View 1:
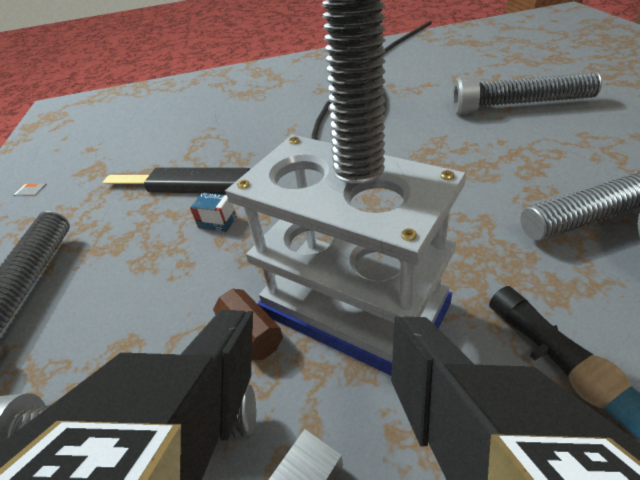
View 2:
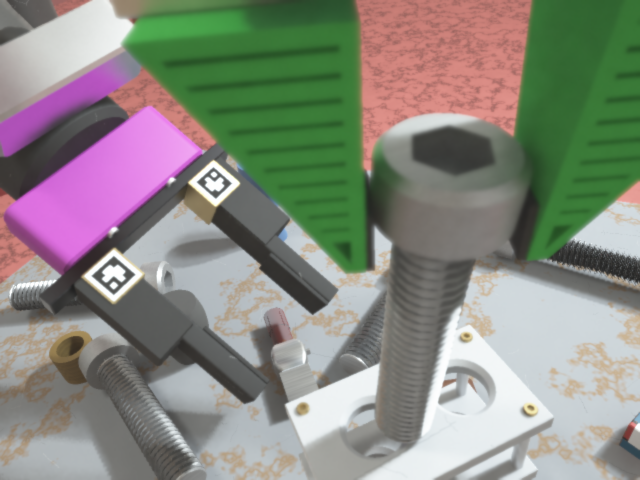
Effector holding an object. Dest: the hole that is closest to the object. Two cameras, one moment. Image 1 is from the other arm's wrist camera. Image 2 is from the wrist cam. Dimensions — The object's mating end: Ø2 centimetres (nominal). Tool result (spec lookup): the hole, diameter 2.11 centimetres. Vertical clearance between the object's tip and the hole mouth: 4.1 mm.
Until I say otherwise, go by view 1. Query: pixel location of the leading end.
[358, 172]
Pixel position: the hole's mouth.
[376, 191]
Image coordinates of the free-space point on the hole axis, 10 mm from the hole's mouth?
[376, 169]
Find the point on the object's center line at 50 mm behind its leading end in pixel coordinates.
[354, 30]
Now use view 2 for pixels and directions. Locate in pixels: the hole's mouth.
[374, 426]
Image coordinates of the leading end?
[402, 416]
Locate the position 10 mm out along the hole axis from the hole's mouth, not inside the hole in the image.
[373, 409]
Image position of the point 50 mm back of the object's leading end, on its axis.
[418, 331]
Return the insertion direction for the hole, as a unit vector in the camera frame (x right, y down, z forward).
[0.11, 0.78, 0.62]
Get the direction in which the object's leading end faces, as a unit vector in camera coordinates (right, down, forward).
[0.02, 0.72, 0.69]
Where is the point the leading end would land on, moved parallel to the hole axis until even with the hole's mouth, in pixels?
[402, 423]
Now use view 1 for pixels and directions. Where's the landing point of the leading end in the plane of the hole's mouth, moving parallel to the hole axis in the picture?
[359, 181]
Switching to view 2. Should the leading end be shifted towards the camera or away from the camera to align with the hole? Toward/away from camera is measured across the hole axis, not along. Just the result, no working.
Towards
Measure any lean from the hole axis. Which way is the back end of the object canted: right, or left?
It's canted right.
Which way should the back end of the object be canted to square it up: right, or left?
It should be canted left.
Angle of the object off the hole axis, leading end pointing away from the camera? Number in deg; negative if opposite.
5.2
